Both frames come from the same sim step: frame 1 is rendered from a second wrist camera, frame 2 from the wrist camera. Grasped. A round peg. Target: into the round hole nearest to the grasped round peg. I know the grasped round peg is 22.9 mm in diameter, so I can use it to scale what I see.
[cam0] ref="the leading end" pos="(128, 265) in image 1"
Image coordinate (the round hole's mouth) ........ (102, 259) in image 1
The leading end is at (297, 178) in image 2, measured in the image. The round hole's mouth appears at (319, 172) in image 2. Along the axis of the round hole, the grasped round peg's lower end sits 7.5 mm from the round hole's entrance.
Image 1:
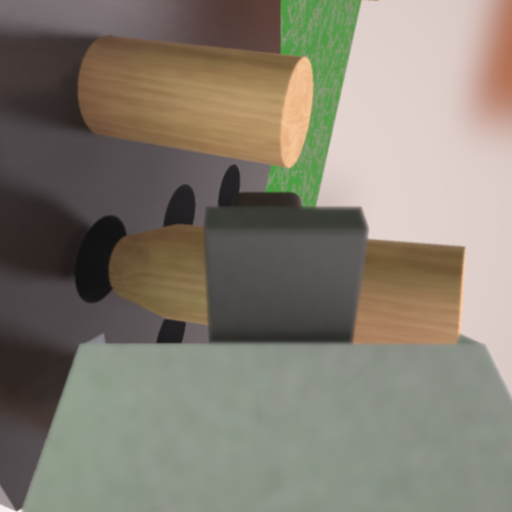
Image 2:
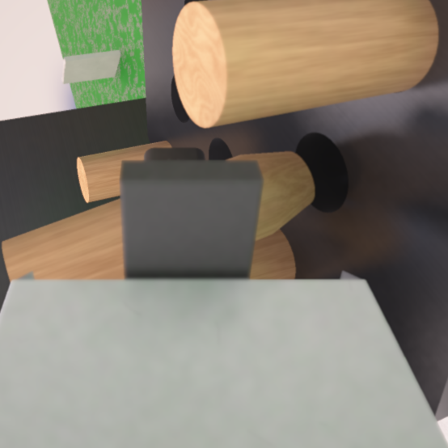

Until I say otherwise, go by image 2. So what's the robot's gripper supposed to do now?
Tilt the round peg's back end 7.1° toward the top of the picture and 5.6° nearer to the camera, pivoting on its leading end. Then slide it straight in.
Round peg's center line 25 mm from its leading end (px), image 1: (216, 276)
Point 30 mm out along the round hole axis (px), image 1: (209, 286)
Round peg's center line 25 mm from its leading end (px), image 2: (216, 209)
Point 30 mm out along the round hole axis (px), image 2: (225, 195)
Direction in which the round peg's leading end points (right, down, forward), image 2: [0.92, -0.33, 0.22]
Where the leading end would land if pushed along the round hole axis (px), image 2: (319, 172)
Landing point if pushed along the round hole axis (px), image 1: (102, 259)
